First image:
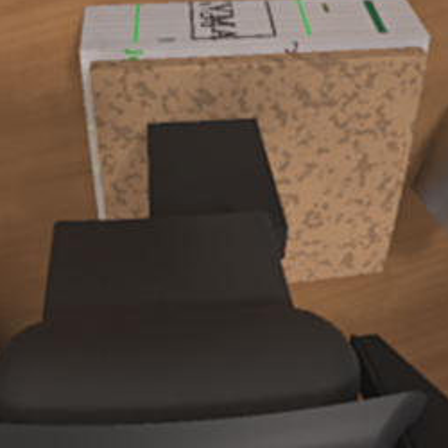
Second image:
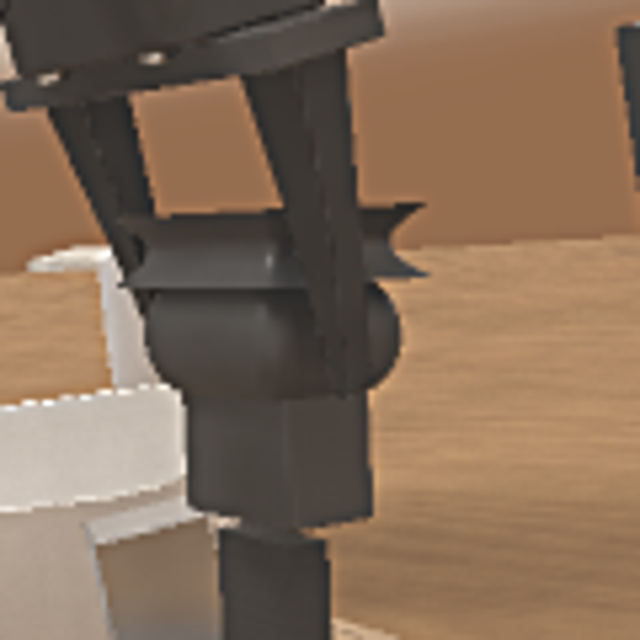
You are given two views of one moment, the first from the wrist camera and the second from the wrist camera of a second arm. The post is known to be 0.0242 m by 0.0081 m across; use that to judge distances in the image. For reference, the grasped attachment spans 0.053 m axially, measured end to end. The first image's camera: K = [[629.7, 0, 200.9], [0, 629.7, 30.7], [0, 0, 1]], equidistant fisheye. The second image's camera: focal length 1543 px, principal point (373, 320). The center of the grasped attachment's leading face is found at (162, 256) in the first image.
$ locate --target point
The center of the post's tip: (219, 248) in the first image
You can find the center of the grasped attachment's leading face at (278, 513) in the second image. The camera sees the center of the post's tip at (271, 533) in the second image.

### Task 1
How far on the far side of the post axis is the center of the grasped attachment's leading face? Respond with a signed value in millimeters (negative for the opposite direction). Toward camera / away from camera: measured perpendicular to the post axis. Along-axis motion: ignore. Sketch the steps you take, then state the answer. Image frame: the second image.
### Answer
The second image: leading end at (278, 513), post at (271, 533)
The first image: leading end at (162, 256), post at (219, 248)
Let g be the gap along the axis, d the offset away from the second image's camera, and s the offset to the right in the second image
s ≈ 1.5 mm
In the second image it looks 3.5 mm out along the axis: 0.98 g + 0.21 d = 3.5
In the first image it looks -9.3 mm across the axis (right is positive): 0.75 d - 0.66 s = -9.3
Solving: g = 5.9 mm, d = -11.1 mm
So: -11.1

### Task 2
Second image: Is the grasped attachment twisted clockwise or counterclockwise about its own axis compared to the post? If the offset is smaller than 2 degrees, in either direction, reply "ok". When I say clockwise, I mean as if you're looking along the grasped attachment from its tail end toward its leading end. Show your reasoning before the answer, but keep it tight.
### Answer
Across its leading end, its midline runs from (236, 520) to (319, 505)
Matched to the post, that would run from (236, 521) to (319, 505)
So it's rolled about 1° clockwise
So: ok

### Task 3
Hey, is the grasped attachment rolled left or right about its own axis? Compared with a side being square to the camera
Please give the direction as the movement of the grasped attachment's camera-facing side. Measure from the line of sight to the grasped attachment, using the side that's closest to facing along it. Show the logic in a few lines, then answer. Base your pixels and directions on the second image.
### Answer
Across its leading end, its midline runs from (236, 520) to (319, 505)
Square to the camera, that would run from (228, 516) to (328, 510)
So it's rolled about 34° right
So: Right
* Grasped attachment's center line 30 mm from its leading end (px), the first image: (175, 413)
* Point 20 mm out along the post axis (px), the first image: (232, 336)
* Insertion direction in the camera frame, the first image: [-0.08, -0.41, 0.91]
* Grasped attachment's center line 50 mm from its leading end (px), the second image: (264, 229)
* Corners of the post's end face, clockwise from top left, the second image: (216, 528), (252, 520), (328, 539), (291, 547)
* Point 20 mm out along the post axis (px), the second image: (265, 425)
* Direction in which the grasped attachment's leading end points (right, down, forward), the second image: [0.05, 1.00, 0.07]
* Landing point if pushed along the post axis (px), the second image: (280, 546)
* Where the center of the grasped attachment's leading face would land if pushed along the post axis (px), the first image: (161, 231)
